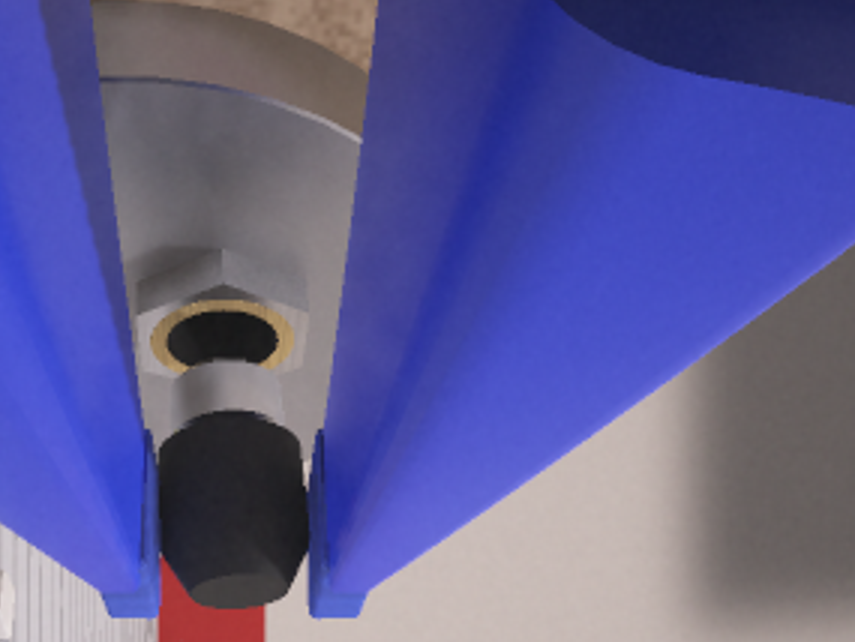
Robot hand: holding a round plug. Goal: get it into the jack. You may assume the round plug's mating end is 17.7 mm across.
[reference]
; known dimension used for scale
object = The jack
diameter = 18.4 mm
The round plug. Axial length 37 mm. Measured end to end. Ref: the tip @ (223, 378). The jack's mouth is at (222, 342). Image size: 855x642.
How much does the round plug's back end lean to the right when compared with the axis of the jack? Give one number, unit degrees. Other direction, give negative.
2.2
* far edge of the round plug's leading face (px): (224, 398)
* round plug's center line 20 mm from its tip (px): (231, 489)
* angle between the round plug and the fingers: 88.7°
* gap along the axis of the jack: 7.1 mm
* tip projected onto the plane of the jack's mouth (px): (222, 341)
